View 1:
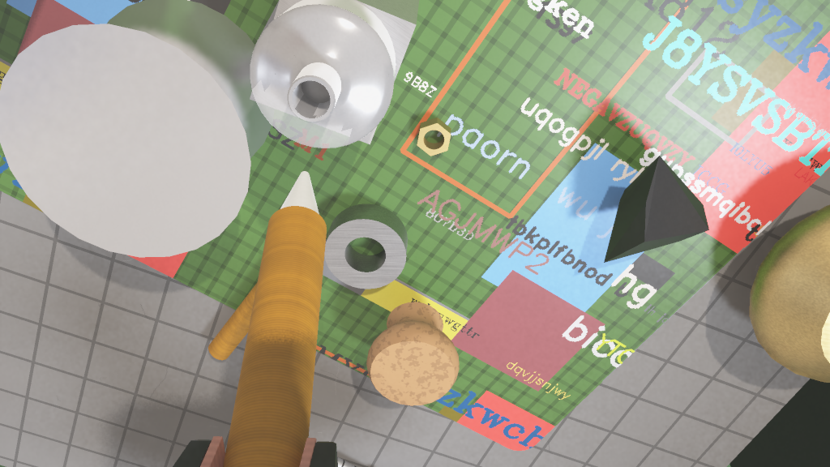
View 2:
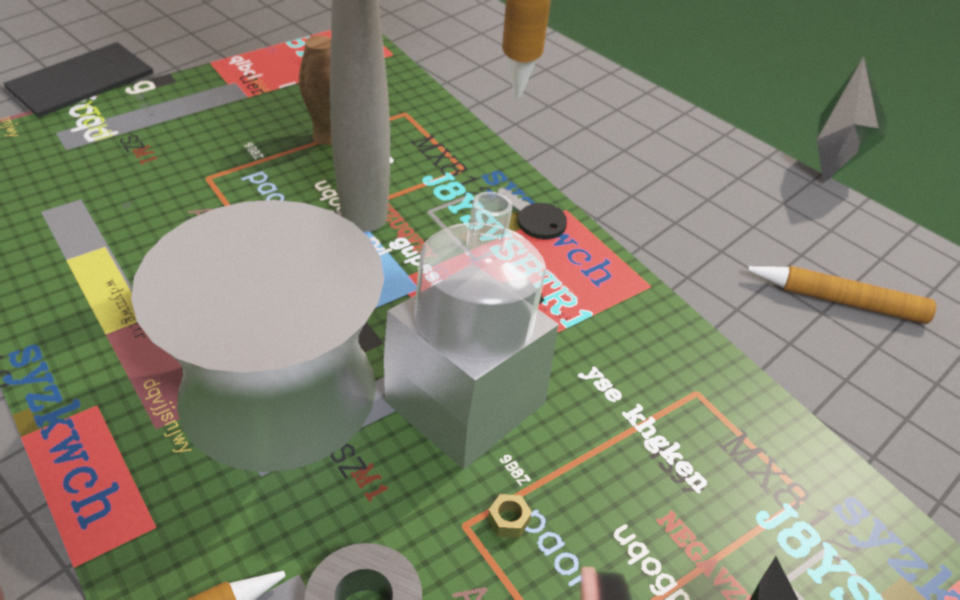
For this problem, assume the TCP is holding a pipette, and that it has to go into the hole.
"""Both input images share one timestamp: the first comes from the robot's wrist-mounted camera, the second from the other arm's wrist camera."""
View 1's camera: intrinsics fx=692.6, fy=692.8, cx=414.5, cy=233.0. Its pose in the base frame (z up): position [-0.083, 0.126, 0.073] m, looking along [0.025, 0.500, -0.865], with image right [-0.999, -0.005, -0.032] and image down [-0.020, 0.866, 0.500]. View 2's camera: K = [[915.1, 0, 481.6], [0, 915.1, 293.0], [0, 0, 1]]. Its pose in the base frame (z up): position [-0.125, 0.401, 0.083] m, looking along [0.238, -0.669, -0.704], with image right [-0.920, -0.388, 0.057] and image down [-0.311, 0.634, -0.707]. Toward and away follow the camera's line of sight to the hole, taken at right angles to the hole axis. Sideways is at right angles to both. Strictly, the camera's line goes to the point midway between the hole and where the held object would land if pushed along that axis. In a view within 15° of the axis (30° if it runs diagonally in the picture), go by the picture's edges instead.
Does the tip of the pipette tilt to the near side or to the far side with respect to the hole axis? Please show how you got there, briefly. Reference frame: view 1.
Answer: Tip at (304,174)
50 mm back along its center line: (279,363)
If it were straight, that would be at (257,291)
The difference has a component of 65.7 px to the far side
At about 5.58 px/mm, that's 65.7 / 5.58 = 11.8 mm
Its tail end leans asin(11.8 / 50) = 14° that way, so its tip points to the near side
Answer: Near side
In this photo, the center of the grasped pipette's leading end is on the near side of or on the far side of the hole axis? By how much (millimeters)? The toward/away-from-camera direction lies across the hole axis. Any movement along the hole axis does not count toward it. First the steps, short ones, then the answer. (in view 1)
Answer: View 1: tip at (304,174), hole at (311,99)
View 2: tip at (517,95), hole at (492,202)
Let g be the gap along the axis, d the offset away from view 1's camera, and s the offset to the right in view 1
s ≈ 6.0 mm
In view 1 it looks 14.4 mm out along the axis: 0.28 g + 0.96 d - 0.06 s = 14.4
In view 2 it looks 31.0 mm out along the axis: 0.82 g - 0.41 d - 0.39 s = 31.0
Solving: g = 42.2 mm, d = 3.1 mm
Answer: 3.1 mm to the far side
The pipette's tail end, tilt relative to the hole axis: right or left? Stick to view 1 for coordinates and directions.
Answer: Right
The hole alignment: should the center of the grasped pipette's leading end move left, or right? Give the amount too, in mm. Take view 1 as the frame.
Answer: 6.0 mm left
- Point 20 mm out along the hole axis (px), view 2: (501,149)
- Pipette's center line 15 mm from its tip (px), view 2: (522,54)
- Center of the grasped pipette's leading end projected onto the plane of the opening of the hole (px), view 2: (497,215)
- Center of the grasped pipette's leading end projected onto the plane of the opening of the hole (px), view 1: (326,120)
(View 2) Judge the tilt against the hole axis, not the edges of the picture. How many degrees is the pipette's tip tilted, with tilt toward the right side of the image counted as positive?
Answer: 3°
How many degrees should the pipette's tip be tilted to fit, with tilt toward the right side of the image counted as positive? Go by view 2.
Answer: -3°
